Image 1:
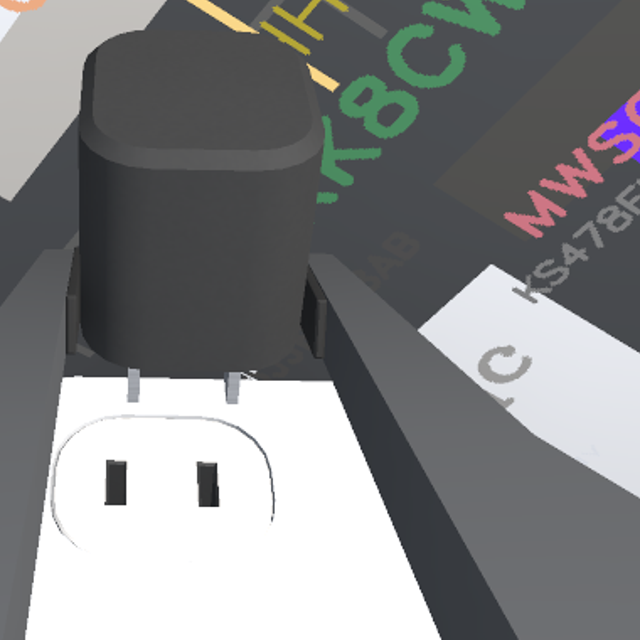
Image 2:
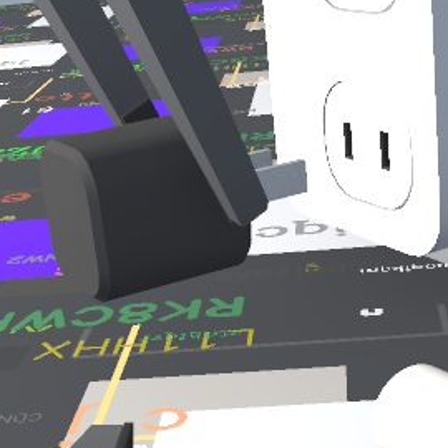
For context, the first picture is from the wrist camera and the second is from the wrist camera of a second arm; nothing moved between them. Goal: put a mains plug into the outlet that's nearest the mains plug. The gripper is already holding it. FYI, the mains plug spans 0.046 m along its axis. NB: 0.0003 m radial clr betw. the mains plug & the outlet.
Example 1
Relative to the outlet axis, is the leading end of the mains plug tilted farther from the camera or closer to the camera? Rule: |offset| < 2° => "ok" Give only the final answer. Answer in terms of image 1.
ok

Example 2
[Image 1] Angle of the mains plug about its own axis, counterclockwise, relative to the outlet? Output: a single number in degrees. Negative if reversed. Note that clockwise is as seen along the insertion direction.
0

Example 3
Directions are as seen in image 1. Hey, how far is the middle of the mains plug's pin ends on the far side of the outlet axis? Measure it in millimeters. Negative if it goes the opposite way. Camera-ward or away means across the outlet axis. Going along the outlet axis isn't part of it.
1.7

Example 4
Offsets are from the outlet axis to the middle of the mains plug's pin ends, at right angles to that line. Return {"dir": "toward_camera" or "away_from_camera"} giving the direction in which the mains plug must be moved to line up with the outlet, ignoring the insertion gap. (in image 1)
{"dir": "toward_camera"}
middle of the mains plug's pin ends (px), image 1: [181, 387]
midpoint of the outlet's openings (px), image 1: [161, 483]
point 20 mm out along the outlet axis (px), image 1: [167, 379]
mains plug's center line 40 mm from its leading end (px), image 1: [196, 132]
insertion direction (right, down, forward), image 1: [-0.02, 0.83, 0.55]
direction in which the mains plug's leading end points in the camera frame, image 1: [-0.02, 0.83, 0.55]
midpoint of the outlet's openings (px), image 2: [366, 145]
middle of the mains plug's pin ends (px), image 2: [288, 169]
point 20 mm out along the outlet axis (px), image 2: [280, 166]
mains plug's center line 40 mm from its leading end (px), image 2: [99, 214]
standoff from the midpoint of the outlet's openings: 17.0 mm
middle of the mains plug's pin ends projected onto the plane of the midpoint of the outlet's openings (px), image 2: [360, 152]
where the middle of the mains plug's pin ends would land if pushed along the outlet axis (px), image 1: [176, 474]

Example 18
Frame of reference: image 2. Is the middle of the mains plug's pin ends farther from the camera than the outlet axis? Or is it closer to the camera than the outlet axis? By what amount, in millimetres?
farther, 2.4 mm
